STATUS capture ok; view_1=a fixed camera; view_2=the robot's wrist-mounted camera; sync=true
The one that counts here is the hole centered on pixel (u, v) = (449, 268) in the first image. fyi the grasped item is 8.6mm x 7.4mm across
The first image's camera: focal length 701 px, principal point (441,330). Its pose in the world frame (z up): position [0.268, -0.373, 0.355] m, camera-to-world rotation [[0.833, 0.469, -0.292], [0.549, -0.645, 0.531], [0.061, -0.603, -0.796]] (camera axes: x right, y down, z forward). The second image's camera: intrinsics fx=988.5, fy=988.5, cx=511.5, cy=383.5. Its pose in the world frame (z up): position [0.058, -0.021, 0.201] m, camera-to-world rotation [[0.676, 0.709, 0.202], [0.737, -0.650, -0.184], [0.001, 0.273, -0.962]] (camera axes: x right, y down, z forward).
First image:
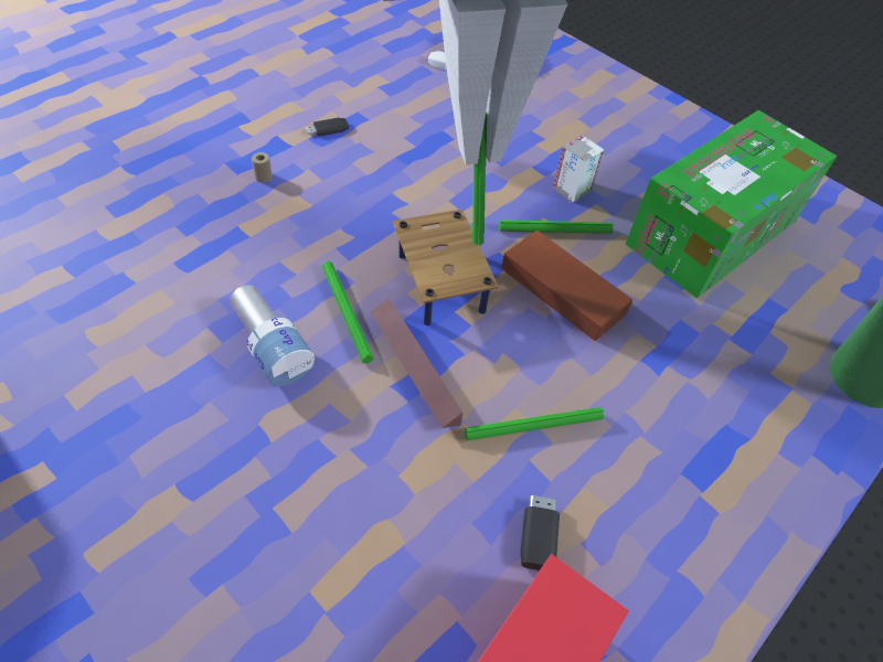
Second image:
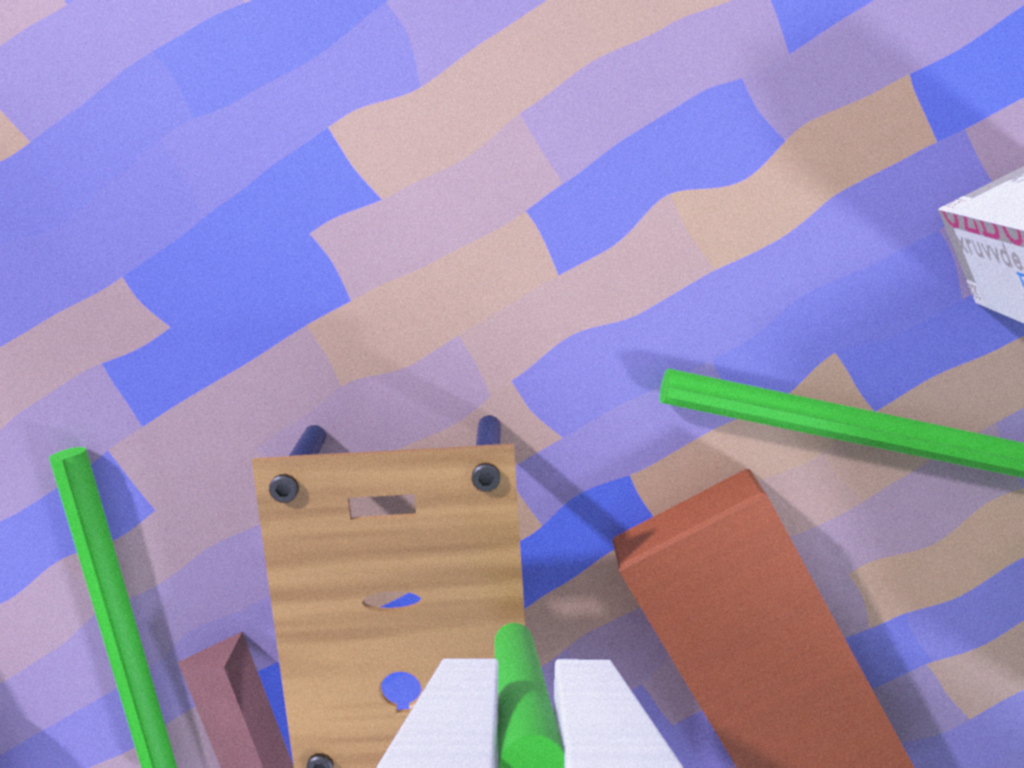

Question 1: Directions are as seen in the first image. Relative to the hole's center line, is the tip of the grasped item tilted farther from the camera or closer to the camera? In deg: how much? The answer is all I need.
closer, 20.4°
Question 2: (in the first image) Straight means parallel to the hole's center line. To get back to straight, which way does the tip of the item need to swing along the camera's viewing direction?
Away from the camera
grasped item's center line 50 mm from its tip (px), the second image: (523,703)
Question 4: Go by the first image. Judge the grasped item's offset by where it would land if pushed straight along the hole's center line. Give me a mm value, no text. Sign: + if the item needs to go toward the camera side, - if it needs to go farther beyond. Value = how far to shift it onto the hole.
20.8
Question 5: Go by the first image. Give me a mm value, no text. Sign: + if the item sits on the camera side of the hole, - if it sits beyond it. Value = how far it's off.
-20.8
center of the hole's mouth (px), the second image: (400,690)
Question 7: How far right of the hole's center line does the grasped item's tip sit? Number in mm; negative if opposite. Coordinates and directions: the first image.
16.1
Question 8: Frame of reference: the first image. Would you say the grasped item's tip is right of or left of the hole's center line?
right
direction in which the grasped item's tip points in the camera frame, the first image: [0.01, 0.85, 0.53]
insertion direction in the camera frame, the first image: [-0.06, 0.60, 0.80]
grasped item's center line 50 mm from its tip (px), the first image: (479,165)
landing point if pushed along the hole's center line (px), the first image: (477,248)
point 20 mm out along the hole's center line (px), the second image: (388,754)
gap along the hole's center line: 5.5 mm
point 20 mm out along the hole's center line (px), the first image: (451,246)
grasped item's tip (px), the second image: (513,642)
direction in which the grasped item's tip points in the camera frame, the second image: [-0.02, 0.09, 1.00]
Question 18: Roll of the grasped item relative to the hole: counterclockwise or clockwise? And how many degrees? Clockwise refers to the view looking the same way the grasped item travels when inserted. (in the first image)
clockwise, 3.7°
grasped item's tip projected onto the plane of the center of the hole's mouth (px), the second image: (513,627)
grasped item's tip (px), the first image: (478,242)
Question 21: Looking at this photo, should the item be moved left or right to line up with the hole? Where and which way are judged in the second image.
It should be moved left.
